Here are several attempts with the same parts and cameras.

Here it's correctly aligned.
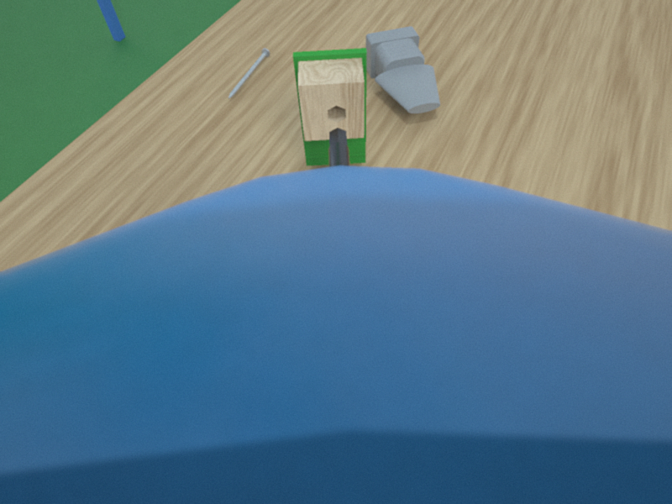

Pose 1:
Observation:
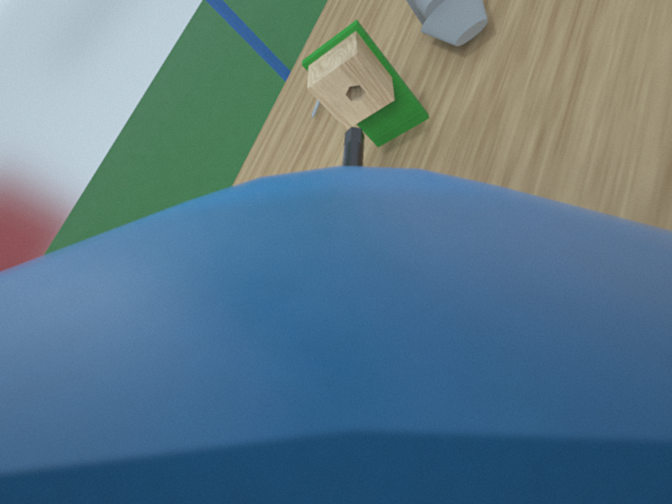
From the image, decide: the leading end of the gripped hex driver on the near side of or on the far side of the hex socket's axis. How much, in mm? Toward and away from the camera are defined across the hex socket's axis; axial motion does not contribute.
1.4 mm to the far side

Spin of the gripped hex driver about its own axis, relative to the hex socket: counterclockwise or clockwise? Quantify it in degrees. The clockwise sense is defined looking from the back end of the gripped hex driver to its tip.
17.3° clockwise

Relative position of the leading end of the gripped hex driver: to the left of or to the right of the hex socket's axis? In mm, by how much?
0.9 mm left

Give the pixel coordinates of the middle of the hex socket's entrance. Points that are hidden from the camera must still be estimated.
(355, 93)

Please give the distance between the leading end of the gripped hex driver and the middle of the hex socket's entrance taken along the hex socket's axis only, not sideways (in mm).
26.8

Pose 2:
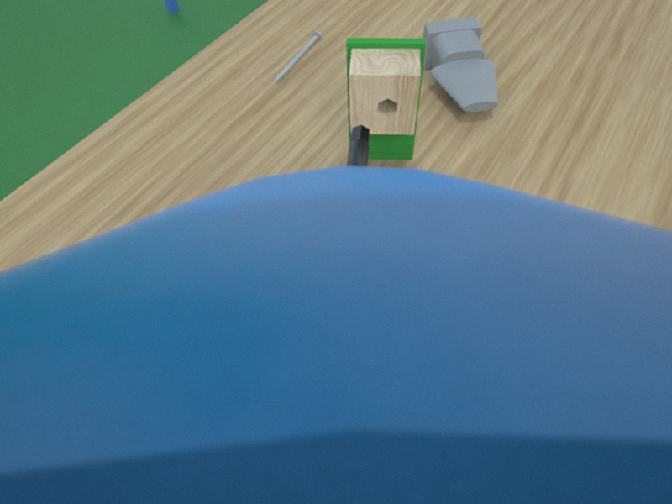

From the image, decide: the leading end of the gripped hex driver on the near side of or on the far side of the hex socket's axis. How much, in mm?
8.2 mm to the far side

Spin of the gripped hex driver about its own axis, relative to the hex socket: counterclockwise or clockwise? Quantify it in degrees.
3.3° clockwise

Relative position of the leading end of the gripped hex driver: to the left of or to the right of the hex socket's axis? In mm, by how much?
10.9 mm left

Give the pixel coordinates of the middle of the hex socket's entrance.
(387, 107)

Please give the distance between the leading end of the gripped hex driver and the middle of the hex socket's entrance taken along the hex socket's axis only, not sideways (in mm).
6.2

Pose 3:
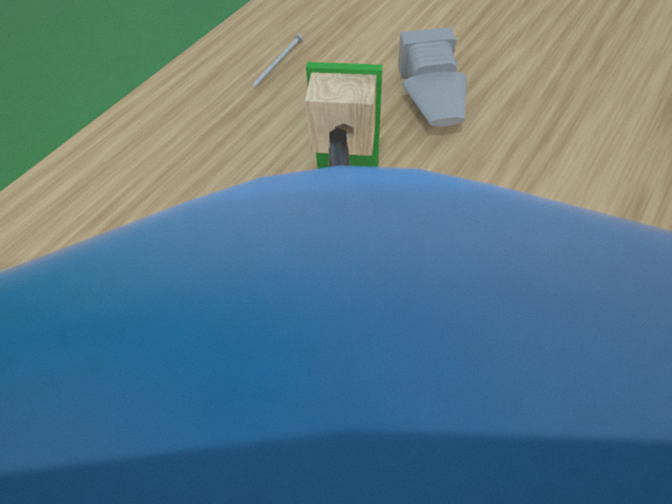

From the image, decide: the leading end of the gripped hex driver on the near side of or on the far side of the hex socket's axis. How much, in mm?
0.8 mm to the near side

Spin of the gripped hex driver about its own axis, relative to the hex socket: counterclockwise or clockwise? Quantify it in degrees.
0.0°

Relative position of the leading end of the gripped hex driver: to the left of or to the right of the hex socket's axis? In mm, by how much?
2.6 mm left

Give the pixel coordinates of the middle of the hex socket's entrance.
(344, 131)

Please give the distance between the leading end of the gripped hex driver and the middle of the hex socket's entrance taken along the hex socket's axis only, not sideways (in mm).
3.4

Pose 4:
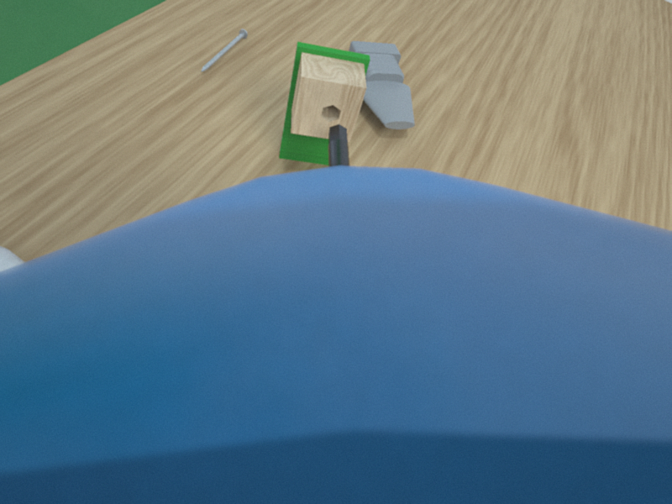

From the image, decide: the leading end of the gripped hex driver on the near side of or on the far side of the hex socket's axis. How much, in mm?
0.7 mm to the near side

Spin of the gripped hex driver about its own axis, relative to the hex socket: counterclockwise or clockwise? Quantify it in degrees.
4.3° counterclockwise

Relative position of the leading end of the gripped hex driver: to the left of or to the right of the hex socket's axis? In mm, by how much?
2.6 mm right

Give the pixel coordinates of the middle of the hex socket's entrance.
(330, 113)

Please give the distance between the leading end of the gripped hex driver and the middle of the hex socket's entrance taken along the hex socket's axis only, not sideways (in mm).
13.2

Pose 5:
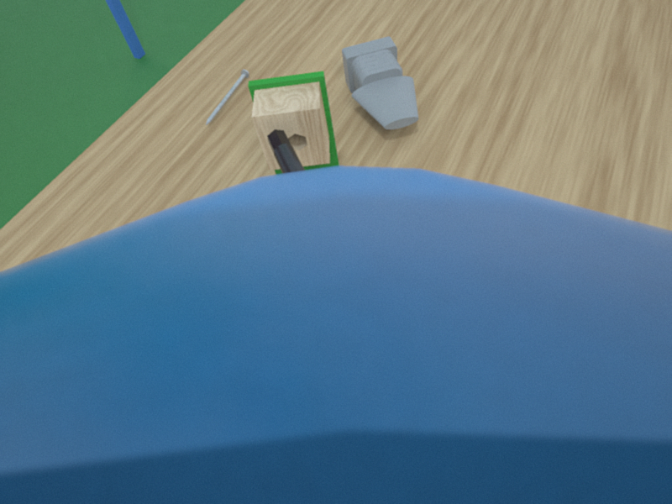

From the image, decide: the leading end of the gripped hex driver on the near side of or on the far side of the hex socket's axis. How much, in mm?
4.4 mm to the near side

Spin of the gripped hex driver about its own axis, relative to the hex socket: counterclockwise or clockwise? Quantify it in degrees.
3.0° clockwise

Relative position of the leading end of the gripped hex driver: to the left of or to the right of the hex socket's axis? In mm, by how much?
9.3 mm left

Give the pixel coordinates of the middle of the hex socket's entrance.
(297, 142)

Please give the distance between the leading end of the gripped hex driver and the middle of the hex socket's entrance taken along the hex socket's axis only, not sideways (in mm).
2.3

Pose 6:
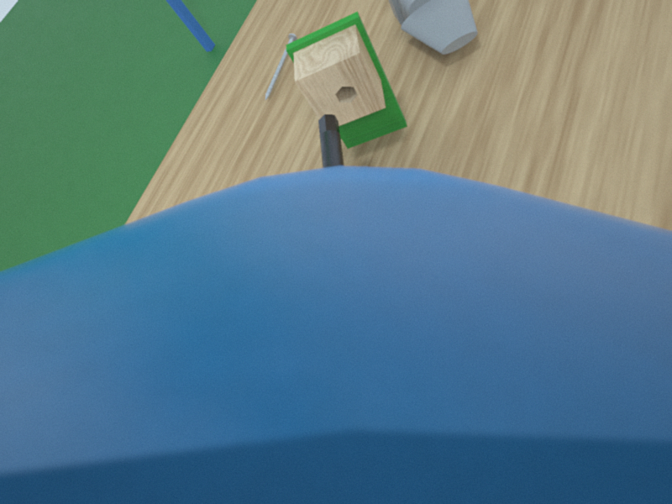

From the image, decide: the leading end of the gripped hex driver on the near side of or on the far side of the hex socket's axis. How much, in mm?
5.9 mm to the far side

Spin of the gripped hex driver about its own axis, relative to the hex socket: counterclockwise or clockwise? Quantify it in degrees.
2.7° clockwise

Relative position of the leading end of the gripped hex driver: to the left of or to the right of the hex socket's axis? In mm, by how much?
8.8 mm left

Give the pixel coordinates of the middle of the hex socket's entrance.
(346, 94)

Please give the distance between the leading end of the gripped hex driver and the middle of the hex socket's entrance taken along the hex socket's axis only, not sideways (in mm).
7.4

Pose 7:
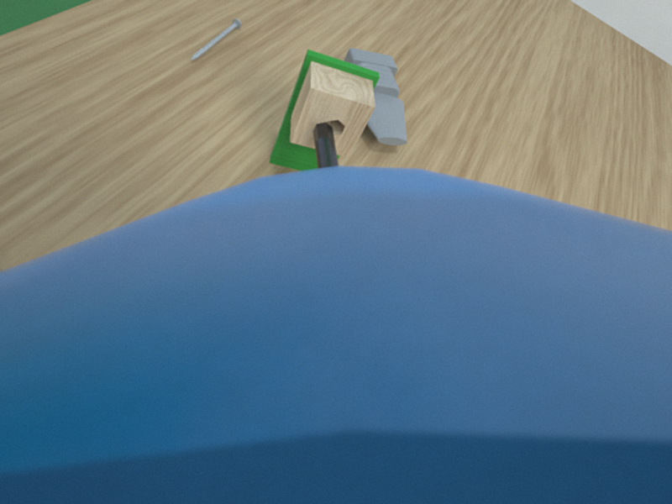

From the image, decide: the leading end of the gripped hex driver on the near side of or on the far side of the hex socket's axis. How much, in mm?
2.0 mm to the near side

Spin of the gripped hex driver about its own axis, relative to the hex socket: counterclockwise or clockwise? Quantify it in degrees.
0.9° clockwise

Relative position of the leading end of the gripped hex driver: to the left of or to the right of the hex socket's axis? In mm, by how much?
5.2 mm left

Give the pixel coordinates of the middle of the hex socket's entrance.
(334, 127)

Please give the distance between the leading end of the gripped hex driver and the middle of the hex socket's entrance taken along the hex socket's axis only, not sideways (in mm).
2.7
